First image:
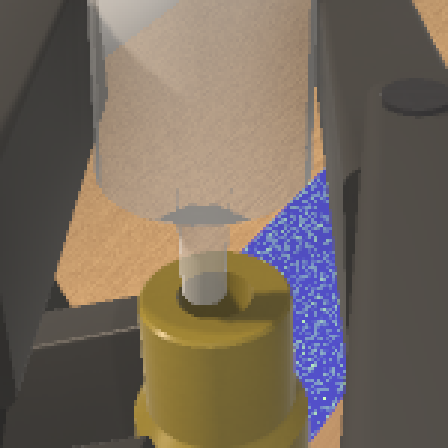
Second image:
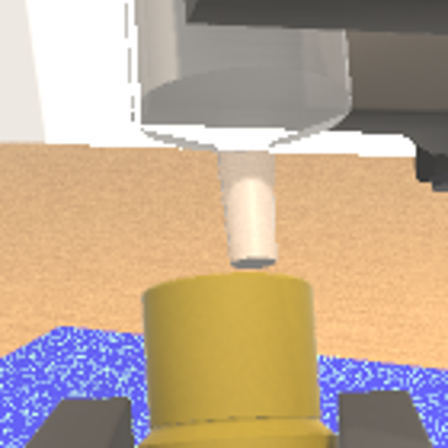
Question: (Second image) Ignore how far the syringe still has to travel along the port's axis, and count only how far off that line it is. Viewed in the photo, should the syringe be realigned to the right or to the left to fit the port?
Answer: Left
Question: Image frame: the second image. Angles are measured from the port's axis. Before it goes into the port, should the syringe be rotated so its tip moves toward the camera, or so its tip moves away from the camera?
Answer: It should be rotated so its tip moves away from the camera.
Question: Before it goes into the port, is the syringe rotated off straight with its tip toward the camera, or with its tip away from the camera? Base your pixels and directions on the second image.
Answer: It's rotated with its tip toward the camera.
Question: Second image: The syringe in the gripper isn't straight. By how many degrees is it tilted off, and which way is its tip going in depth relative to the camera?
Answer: 3°, tip toward the camera
